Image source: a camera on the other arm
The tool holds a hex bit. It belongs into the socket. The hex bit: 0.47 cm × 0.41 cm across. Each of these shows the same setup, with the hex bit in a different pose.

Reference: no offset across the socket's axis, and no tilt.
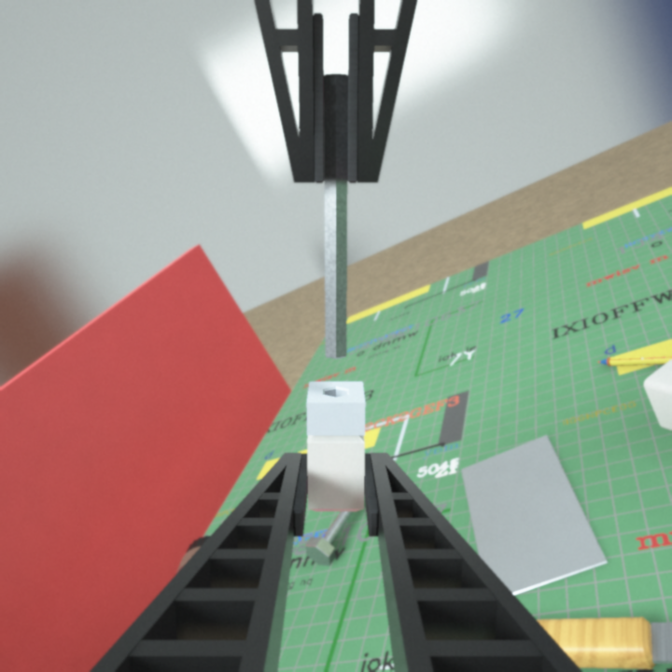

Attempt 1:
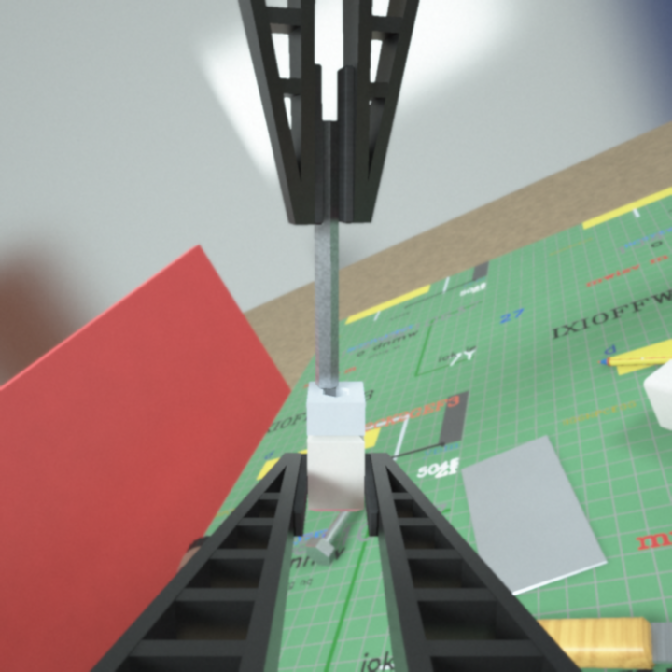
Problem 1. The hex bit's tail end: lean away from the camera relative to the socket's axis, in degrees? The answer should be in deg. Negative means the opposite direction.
0.0
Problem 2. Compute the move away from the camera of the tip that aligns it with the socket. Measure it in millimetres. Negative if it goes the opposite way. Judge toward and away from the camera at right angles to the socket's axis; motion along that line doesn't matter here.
-2.7
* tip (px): (327, 386)
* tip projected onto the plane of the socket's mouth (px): (327, 386)
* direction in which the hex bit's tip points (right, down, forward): [0.00, 0.96, 0.27]

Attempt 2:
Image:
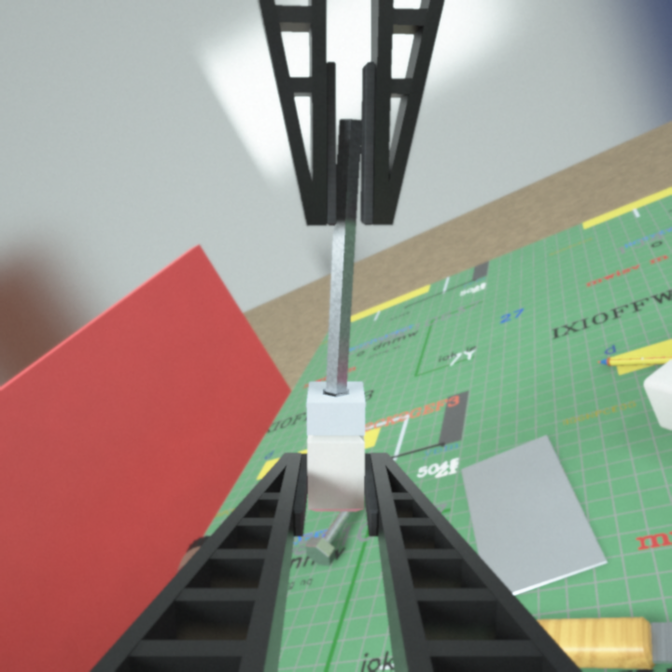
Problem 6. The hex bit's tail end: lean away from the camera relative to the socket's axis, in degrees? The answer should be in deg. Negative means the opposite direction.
0.0
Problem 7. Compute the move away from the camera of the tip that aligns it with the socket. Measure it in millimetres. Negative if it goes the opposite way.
+0.2
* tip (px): (336, 390)
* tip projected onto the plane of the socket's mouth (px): (336, 392)
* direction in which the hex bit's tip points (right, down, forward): [-0.05, 0.96, 0.27]

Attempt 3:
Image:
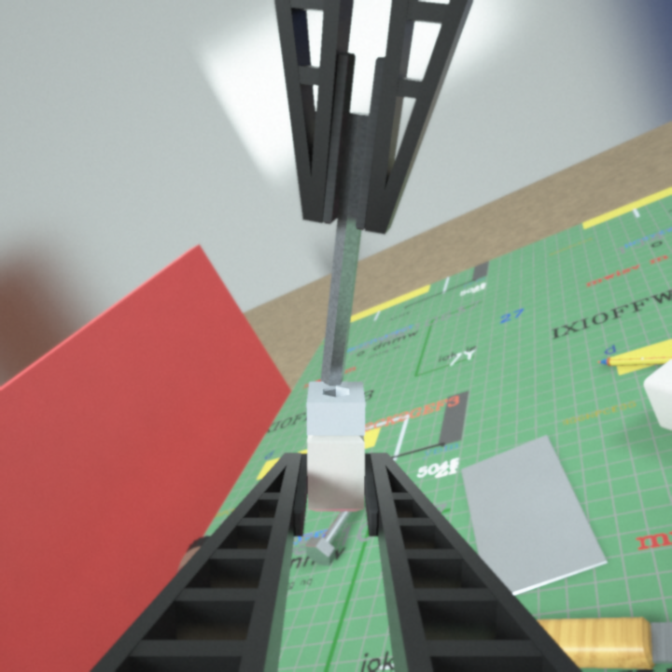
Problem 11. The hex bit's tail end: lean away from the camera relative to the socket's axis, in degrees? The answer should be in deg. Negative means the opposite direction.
-10.5
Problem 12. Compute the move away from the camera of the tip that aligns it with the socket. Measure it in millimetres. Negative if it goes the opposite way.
-1.4
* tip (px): (331, 381)
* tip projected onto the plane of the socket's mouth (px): (331, 389)
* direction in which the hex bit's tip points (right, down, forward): [-0.10, 0.89, 0.44]

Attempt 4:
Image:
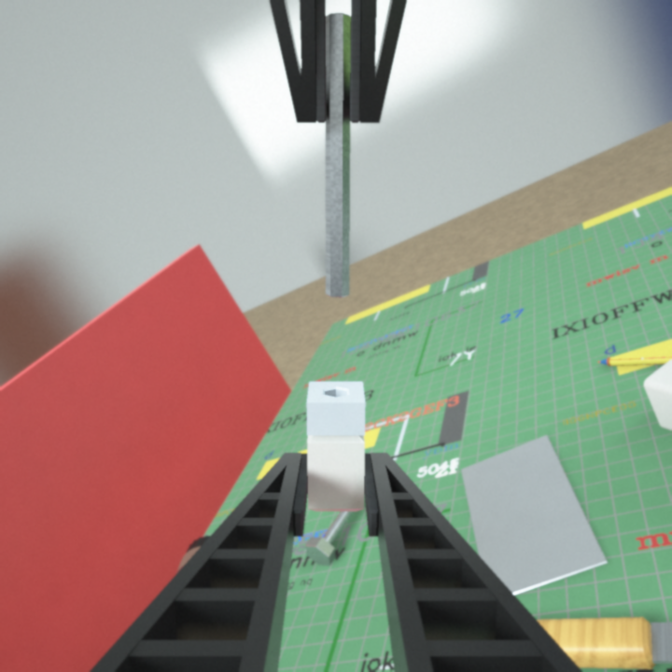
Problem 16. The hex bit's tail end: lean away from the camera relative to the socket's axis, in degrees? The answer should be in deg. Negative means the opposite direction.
0.0
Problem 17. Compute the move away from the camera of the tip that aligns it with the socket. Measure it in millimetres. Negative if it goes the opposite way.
-6.1
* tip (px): (337, 295)
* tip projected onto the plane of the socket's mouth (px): (337, 381)
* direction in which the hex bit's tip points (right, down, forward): [0.00, 0.96, 0.27]
